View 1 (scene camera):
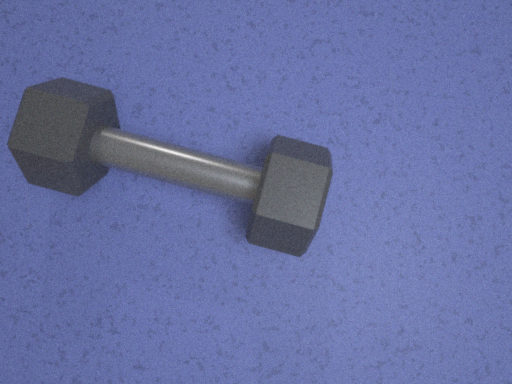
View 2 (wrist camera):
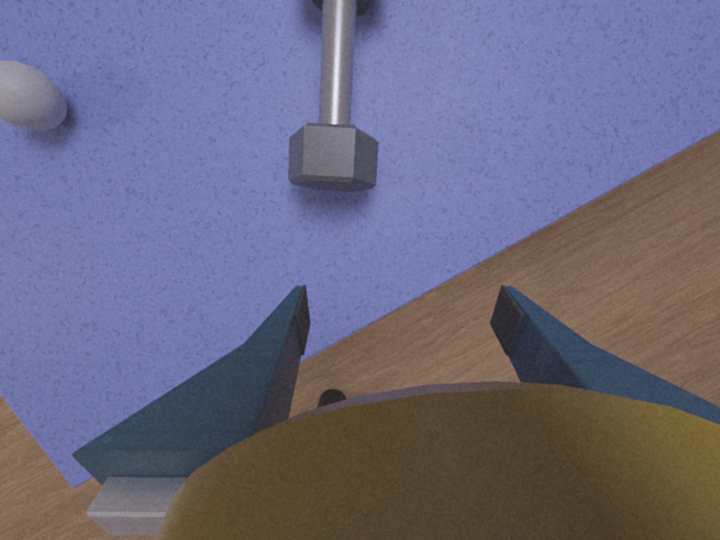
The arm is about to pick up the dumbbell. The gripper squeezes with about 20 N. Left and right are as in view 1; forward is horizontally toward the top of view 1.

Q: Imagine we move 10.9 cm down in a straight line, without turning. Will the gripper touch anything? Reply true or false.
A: false
